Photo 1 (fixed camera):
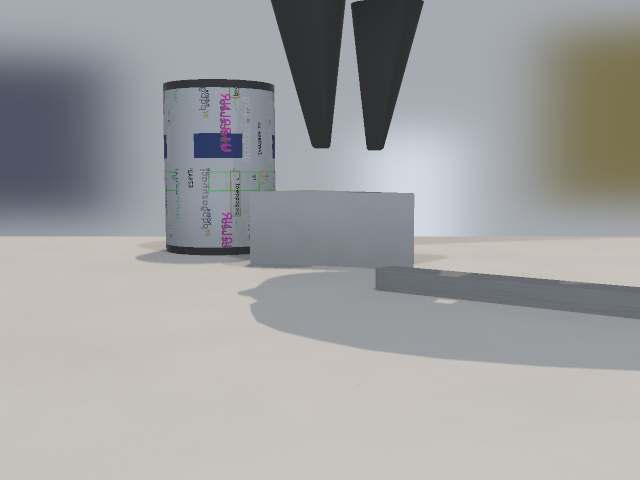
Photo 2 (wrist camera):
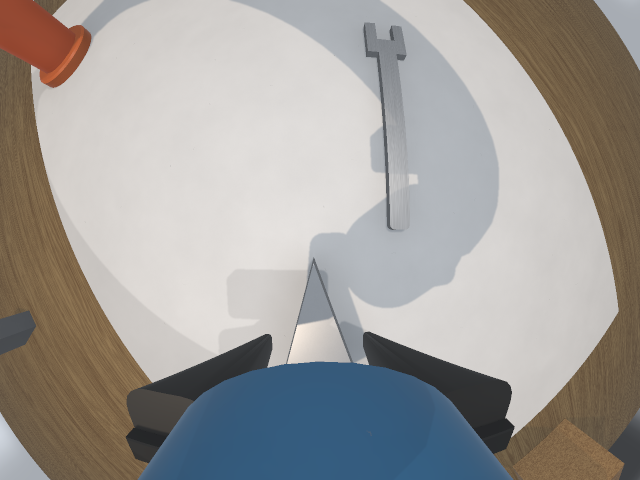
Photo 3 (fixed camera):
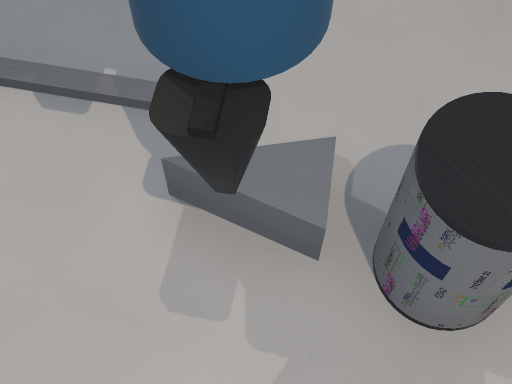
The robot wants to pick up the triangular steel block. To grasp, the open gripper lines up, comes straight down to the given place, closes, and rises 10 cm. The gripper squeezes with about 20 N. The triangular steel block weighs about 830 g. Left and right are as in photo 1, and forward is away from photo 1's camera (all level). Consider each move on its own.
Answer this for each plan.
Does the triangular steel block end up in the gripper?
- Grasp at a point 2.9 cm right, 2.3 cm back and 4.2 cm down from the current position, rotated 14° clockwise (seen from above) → No
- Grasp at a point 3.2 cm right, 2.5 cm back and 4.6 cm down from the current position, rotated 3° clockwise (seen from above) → No
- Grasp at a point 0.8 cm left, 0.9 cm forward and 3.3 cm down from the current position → Yes
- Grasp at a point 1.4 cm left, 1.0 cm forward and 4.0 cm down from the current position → Yes
